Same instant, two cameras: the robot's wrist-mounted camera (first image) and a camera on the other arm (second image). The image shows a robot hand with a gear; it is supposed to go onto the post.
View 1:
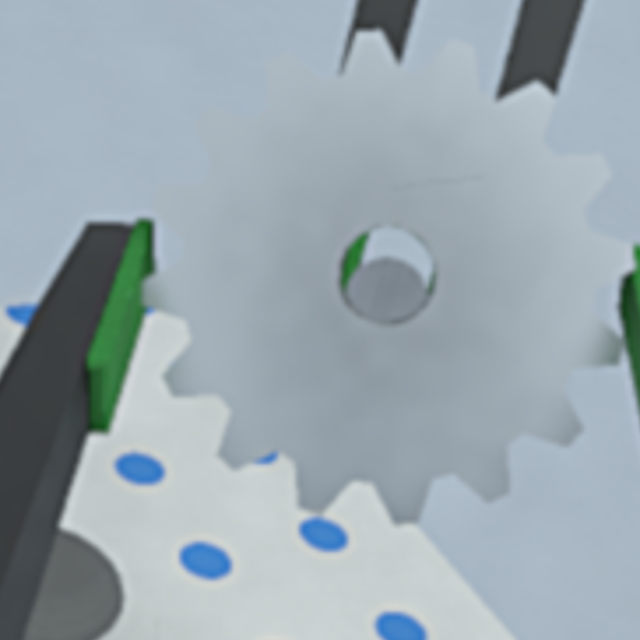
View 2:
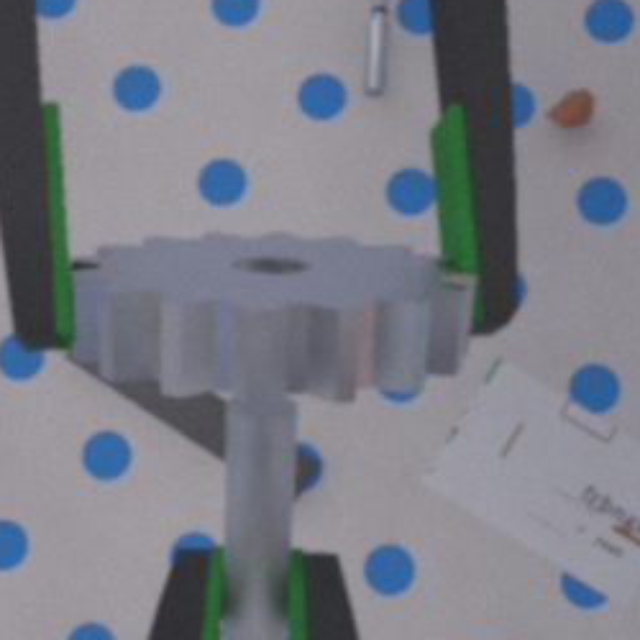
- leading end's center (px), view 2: [269, 346]
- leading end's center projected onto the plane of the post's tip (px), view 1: [387, 277]
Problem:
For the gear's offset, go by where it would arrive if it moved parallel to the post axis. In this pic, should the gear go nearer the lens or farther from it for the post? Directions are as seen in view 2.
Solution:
Farther
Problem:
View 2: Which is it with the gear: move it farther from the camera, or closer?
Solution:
Move it farther from the camera, 2.3 mm.
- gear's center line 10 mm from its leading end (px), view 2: [271, 267]
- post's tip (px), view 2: [262, 405]
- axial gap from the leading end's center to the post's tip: 8.9 mm
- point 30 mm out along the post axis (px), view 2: [270, 174]
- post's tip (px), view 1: [386, 298]
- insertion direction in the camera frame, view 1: [0.02, 0.13, 0.99]
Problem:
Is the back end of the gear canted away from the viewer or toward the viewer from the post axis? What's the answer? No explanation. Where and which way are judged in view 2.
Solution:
away
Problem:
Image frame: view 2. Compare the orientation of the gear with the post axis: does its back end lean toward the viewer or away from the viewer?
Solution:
away
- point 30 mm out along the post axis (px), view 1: [387, 289]
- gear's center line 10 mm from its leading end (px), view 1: [386, 275]
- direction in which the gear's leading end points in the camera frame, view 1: [0.02, 0.07, 1.00]
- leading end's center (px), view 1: [387, 274]
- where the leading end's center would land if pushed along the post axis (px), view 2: [267, 411]
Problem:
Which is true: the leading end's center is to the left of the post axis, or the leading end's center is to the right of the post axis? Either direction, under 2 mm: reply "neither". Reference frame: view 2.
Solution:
neither
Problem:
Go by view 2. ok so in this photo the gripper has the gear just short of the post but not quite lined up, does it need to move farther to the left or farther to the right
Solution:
farther to the left
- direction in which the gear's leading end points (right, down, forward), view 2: [-0.02, 0.93, 0.37]
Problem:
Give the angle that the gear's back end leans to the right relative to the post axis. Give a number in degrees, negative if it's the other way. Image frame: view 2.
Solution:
-1
